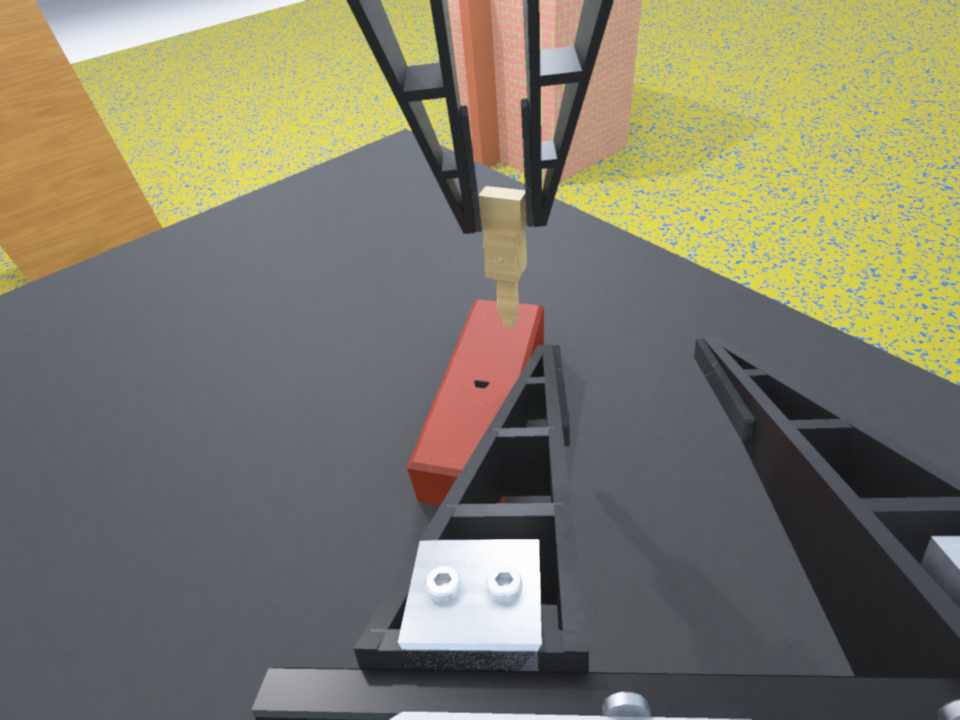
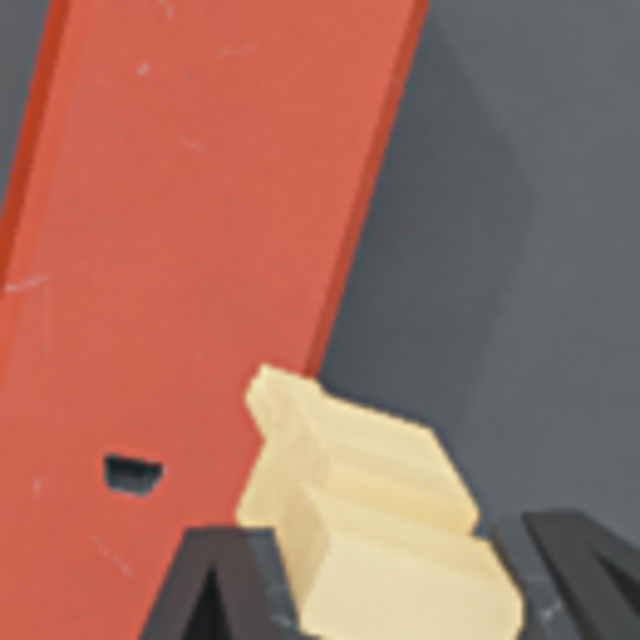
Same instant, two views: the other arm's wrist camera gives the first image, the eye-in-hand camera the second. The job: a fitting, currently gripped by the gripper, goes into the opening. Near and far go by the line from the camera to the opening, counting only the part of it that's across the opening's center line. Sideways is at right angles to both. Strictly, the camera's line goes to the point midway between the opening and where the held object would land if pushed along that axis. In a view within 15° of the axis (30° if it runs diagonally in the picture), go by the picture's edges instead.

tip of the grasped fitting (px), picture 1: (509, 325)
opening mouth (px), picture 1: (481, 384)
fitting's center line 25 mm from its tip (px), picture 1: (506, 270)
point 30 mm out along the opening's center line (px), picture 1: (474, 326)
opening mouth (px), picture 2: (131, 476)
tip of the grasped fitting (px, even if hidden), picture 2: (282, 386)
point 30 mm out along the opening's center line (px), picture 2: (159, 599)
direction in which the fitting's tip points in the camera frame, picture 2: [0.05, -0.37, 0.93]
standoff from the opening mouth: 16.5 mm
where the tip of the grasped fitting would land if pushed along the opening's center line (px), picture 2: (257, 331)
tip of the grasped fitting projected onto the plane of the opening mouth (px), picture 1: (511, 356)
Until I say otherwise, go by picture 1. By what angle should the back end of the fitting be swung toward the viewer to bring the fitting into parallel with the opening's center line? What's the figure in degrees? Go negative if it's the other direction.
2
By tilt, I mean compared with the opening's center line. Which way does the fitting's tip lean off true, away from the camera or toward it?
Toward
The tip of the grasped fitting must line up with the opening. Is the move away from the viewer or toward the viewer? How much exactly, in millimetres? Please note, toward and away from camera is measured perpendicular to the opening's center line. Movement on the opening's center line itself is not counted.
13.7 mm toward
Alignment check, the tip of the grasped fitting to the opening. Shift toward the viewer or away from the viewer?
toward
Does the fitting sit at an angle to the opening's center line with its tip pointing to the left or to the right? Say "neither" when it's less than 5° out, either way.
neither
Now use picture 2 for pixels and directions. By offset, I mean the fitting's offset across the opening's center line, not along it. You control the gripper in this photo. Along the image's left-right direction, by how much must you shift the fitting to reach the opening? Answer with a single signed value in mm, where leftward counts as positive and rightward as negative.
+15.8 mm
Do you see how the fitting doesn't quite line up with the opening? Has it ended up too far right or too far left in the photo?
It's ended up too far right.
